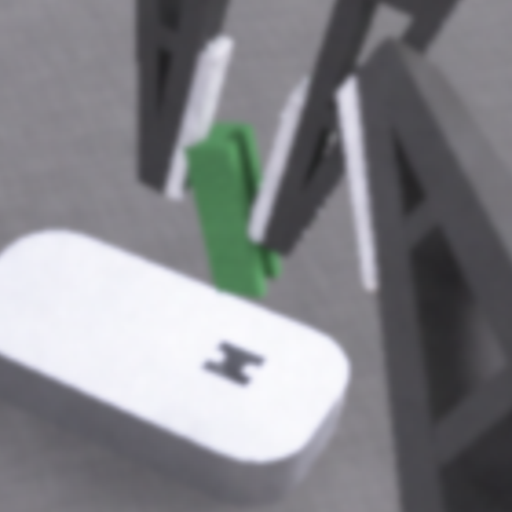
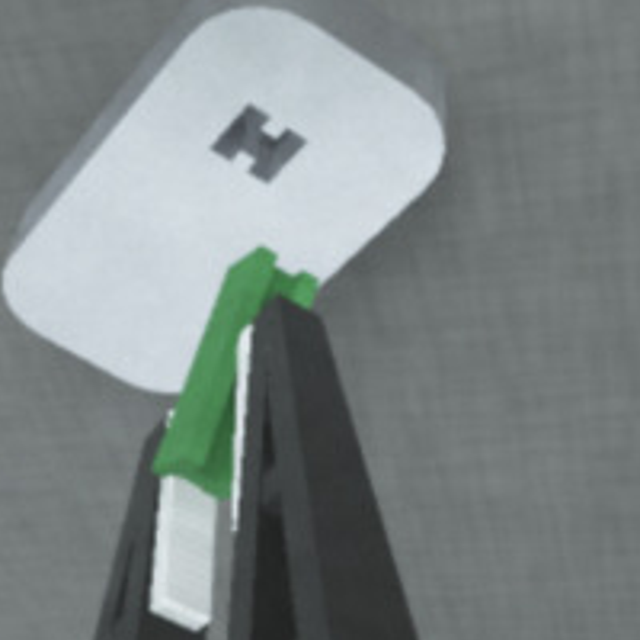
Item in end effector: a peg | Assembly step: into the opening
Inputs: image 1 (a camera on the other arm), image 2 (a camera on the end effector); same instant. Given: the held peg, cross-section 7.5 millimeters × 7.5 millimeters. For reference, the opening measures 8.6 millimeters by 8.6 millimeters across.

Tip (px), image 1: [249, 282]
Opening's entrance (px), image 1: [233, 363]
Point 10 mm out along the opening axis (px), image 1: [240, 317]
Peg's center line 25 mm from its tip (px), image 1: [217, 136]
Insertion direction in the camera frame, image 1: [-0.06, 0.74, 0.67]
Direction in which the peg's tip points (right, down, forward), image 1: [0.23, 0.82, 0.52]
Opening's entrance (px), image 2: [258, 144]
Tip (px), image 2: [273, 272]
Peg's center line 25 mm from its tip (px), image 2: [199, 478]
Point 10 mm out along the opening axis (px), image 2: [247, 200]
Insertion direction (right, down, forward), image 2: [0.14, -0.72, 0.68]
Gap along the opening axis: 21 mm
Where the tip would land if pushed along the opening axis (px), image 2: [294, 151]
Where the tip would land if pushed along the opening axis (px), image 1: [233, 381]
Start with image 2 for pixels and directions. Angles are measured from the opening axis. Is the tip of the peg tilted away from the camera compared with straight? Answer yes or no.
no
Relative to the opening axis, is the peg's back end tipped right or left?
Left
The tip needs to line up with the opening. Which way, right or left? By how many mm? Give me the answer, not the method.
Left, 4 mm
